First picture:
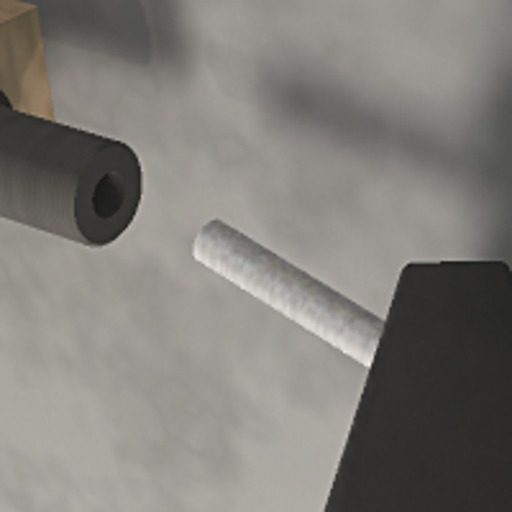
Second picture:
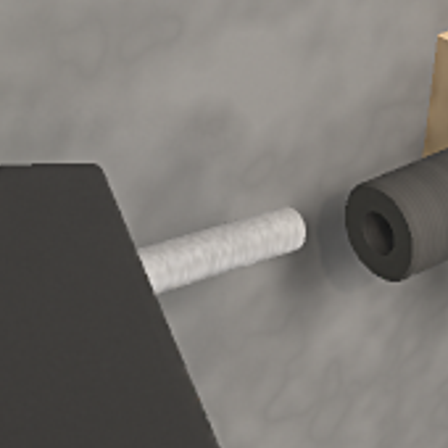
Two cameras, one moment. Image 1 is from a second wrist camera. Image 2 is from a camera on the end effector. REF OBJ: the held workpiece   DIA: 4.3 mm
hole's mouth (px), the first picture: (109, 195)
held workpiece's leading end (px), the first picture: (209, 240)
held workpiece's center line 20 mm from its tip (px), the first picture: (371, 340)
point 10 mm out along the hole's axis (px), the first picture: (192, 221)
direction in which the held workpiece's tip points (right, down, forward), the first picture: [-0.78, -0.48, 0.40]
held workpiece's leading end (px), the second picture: (288, 228)
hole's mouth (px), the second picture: (378, 233)
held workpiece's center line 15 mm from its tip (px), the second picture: (175, 262)
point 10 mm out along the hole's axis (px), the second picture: (300, 266)
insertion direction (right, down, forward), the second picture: [0.83, -0.32, 0.46]
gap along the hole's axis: 9.9 mm
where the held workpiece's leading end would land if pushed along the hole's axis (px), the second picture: (365, 197)
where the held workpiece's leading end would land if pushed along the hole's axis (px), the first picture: (128, 213)
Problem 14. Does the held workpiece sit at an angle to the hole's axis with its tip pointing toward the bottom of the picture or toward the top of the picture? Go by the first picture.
up
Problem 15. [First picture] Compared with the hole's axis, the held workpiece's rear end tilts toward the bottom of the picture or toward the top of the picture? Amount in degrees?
down, 11.8°
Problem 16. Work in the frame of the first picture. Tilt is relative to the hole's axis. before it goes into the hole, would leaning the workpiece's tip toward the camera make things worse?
yes
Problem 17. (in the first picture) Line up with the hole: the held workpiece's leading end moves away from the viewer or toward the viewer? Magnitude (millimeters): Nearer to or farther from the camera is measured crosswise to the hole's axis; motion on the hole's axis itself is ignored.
toward, 3.6 mm
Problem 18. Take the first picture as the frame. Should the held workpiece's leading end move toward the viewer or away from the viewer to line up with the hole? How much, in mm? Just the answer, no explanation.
toward, 3.6 mm
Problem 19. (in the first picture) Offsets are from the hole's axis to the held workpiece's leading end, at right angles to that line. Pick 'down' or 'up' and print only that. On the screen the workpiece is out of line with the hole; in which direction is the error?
down
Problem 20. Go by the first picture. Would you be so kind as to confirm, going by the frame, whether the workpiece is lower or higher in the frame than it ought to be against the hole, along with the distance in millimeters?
Lower, 1.1 mm
